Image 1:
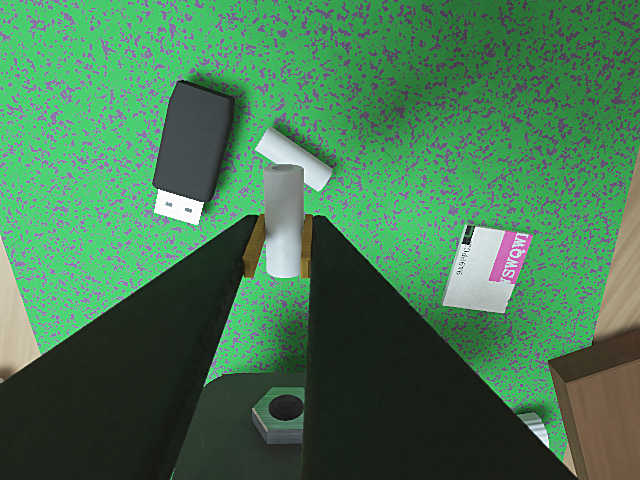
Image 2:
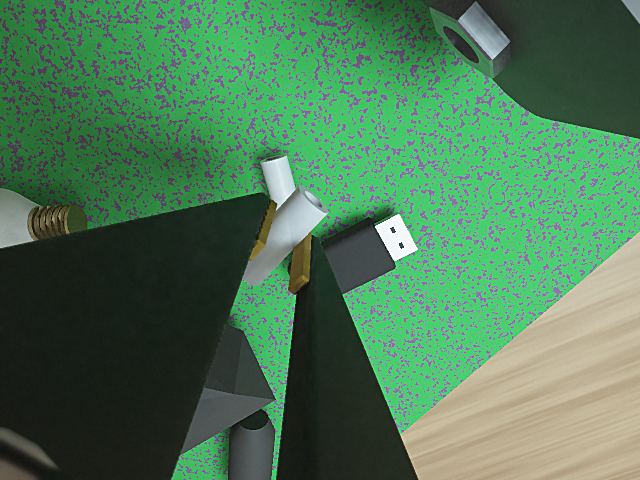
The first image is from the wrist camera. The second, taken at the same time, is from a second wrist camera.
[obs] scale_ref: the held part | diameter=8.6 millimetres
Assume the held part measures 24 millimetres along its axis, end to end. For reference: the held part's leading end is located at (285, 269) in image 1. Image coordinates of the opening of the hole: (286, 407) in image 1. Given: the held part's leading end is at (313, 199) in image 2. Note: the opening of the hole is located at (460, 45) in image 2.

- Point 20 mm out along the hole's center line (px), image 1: (285, 344)
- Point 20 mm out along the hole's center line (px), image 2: (385, 124)
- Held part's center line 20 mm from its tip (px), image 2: (255, 261)
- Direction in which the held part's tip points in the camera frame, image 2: [0.67, -0.69, -0.28]
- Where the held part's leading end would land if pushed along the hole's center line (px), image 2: (461, 43)
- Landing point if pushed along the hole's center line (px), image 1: (287, 409)
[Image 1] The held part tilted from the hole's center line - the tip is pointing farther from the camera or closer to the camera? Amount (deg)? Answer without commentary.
0.0°
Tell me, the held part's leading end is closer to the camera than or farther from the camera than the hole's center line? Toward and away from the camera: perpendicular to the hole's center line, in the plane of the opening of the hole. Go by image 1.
Closer
